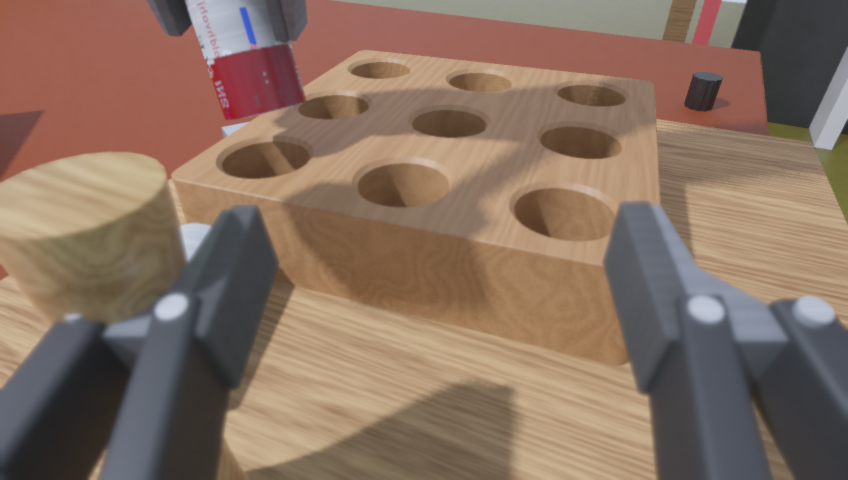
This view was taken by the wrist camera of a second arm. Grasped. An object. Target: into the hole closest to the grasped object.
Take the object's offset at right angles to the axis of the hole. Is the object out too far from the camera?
Yes
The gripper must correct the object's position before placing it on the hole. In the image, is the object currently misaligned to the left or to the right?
To the right
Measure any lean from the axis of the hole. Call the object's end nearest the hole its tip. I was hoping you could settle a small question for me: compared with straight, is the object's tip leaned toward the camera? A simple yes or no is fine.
Yes
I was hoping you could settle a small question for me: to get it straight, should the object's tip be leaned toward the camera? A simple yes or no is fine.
No
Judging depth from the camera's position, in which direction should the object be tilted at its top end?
Toward the camera's position
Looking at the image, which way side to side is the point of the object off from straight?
Right
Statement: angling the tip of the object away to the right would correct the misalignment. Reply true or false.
false
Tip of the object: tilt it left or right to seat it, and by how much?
Left by 6.7°
